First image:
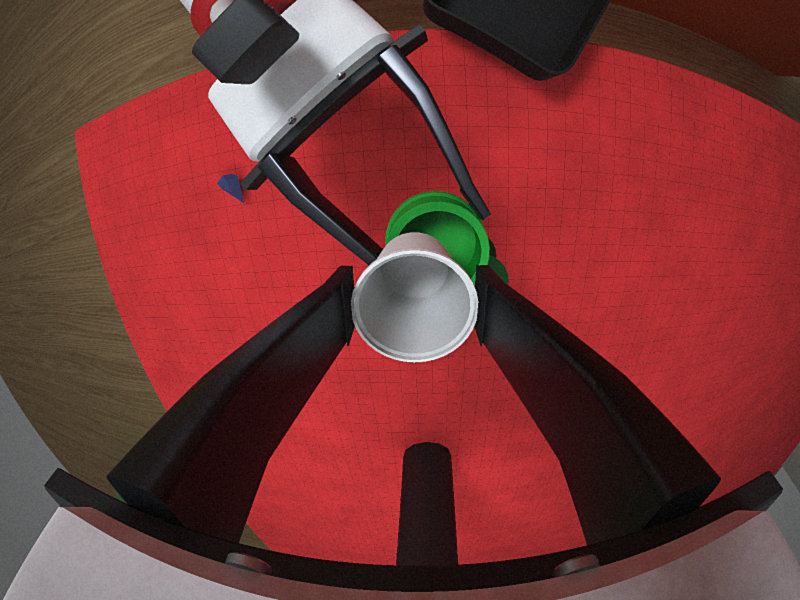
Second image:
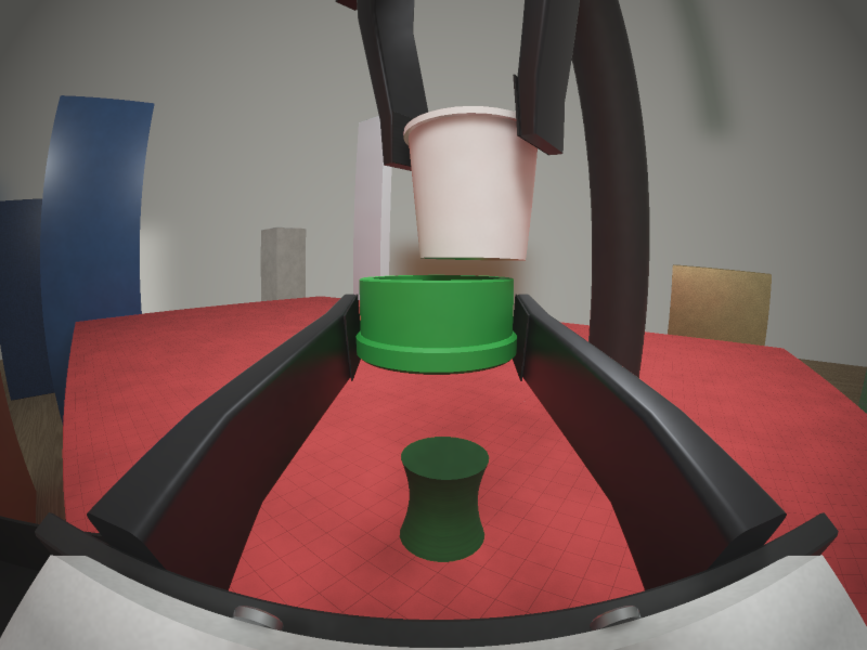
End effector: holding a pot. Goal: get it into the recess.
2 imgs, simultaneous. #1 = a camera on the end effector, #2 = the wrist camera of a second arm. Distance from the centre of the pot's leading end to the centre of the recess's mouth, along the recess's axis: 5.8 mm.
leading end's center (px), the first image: (414, 267)
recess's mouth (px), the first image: (438, 253)
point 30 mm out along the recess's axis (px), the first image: (443, 279)
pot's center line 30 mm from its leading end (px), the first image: (414, 298)
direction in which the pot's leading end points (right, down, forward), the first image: [0.03, -0.44, 0.90]
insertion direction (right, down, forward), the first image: [0.03, -0.42, 0.91]
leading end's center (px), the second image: (472, 258)
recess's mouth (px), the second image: (436, 277)
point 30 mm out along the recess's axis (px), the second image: (436, 182)
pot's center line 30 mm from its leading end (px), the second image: (473, 163)
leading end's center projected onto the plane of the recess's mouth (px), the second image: (472, 277)
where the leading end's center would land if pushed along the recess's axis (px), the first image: (414, 262)

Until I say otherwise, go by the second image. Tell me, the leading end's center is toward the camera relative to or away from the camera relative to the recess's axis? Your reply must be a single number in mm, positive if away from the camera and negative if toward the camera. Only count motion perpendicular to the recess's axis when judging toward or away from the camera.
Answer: -3

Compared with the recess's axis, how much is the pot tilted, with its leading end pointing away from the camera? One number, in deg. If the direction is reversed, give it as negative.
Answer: -1
